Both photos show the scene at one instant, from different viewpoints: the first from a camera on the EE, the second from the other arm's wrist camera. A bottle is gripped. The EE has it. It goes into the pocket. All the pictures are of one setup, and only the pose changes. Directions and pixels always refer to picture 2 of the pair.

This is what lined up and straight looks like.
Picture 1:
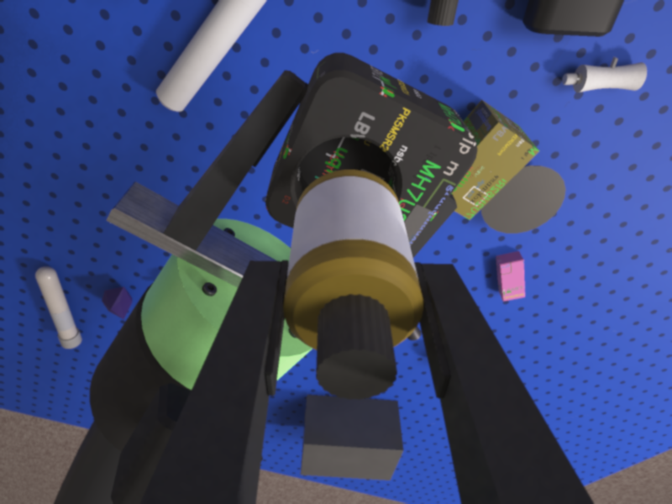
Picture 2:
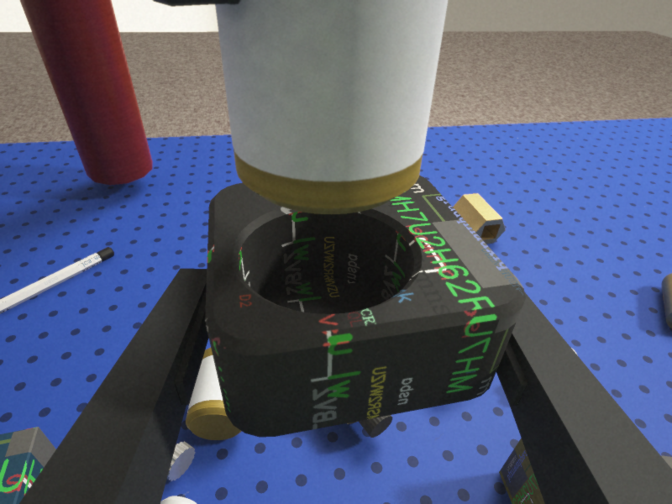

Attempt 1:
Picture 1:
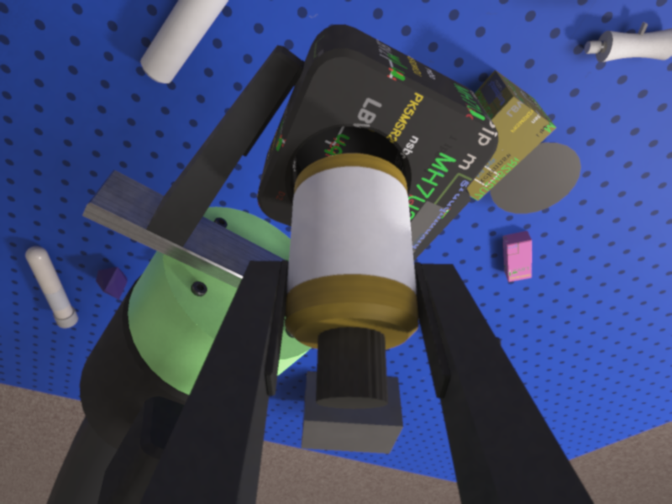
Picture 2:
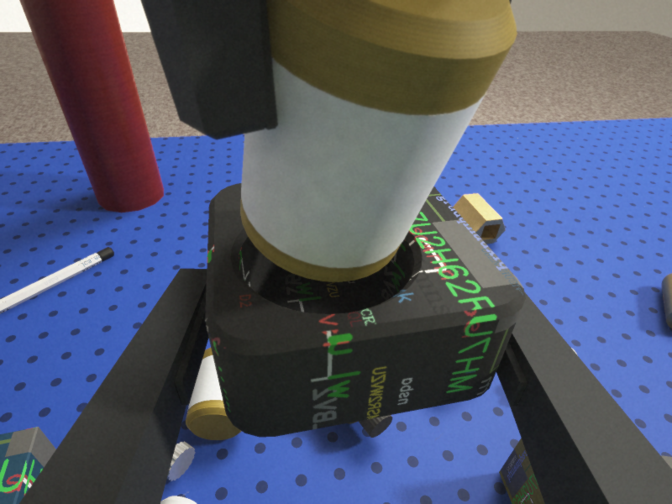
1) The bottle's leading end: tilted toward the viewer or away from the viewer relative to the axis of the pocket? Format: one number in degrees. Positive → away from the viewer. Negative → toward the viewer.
+16
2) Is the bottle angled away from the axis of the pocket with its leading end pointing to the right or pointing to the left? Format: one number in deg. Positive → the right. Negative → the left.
-11
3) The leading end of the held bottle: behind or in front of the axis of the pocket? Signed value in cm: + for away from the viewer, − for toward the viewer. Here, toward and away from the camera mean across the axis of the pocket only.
+0.2
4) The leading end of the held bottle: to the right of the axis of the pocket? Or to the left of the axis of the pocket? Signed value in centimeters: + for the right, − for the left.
-0.1
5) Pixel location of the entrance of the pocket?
(326, 247)
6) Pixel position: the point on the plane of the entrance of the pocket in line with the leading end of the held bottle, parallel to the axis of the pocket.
(320, 241)
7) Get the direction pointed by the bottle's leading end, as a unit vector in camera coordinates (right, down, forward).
[-0.21, 0.59, 0.78]

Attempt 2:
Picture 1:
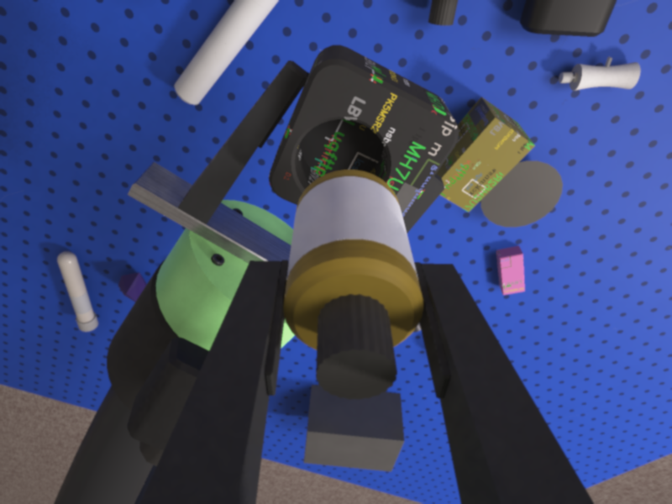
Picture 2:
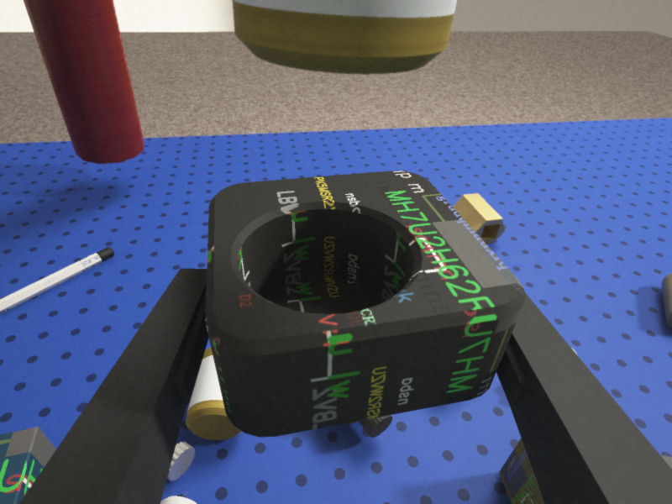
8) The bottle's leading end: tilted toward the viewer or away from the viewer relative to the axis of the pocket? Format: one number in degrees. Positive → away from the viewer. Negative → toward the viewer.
-1
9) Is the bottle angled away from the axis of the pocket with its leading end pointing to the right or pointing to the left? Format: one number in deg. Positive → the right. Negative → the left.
-2
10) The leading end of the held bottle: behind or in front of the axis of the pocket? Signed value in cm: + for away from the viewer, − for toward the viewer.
+0.2
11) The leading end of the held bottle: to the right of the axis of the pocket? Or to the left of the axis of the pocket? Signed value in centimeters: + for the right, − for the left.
+0.1
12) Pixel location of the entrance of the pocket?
(326, 247)
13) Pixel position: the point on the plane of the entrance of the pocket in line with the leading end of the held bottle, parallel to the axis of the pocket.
(334, 240)
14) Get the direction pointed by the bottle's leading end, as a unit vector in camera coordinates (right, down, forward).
[-0.05, 0.81, 0.58]

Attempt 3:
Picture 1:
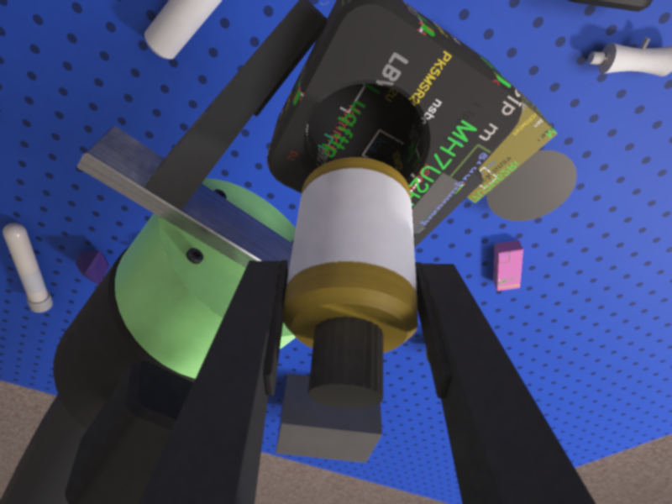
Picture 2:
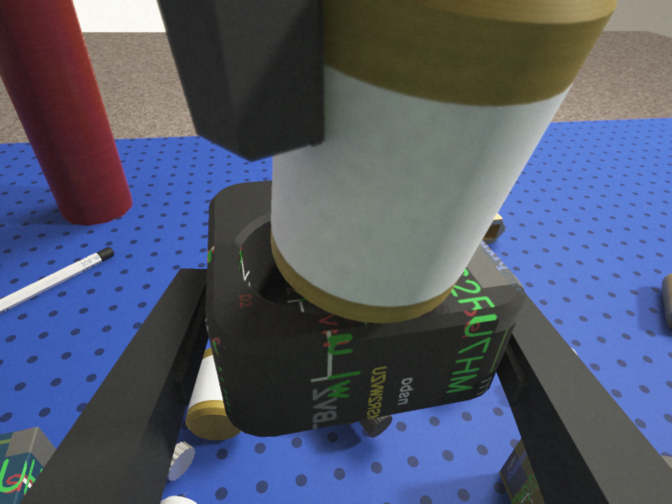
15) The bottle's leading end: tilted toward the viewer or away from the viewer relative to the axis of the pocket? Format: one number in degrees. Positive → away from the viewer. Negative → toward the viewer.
+12
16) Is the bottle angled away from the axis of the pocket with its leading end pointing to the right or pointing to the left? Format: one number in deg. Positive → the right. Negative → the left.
-7
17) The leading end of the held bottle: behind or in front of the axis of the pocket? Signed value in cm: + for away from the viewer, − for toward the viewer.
-0.8
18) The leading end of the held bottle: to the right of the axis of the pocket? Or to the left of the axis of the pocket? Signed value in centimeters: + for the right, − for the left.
+0.6
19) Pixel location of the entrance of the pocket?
(326, 247)
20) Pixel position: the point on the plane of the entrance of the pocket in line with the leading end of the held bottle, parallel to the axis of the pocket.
(360, 280)
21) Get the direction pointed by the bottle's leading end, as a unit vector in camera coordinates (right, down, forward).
[-0.12, 0.66, 0.74]
